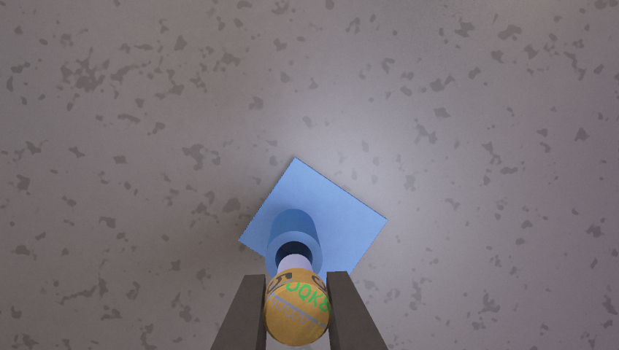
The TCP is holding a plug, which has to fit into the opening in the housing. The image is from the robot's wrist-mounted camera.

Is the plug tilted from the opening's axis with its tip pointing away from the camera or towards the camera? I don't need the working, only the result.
towards
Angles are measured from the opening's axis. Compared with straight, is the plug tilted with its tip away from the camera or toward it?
It's tilted with its tip toward the camera.
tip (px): (294,270)
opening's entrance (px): (294,259)
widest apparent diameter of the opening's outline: 37 px
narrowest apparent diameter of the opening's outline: 36 px
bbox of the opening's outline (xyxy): [275, 241, 312, 277]
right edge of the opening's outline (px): (312,258)
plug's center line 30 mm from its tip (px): (297,310)
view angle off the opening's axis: 19°
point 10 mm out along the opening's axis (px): (294,267)
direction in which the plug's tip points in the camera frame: [-0.06, -0.15, 0.99]
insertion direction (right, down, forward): [-0.05, -0.10, 0.99]
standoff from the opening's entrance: 0.0130 m
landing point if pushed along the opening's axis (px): (294,258)
